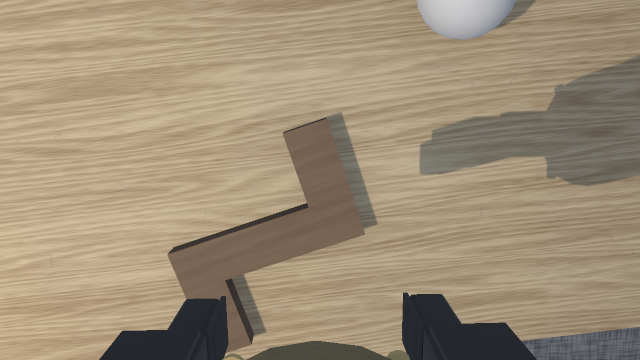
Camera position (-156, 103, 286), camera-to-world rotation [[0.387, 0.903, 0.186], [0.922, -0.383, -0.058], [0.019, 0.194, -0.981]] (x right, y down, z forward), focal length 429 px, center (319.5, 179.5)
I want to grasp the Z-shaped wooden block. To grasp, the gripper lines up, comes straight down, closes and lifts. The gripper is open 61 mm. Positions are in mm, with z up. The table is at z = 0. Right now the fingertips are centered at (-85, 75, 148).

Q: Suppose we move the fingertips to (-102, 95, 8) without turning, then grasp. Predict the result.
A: It's held firmly, and lifts cleanly.

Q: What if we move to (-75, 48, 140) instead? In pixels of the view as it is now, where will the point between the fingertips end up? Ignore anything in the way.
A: (261, 356)
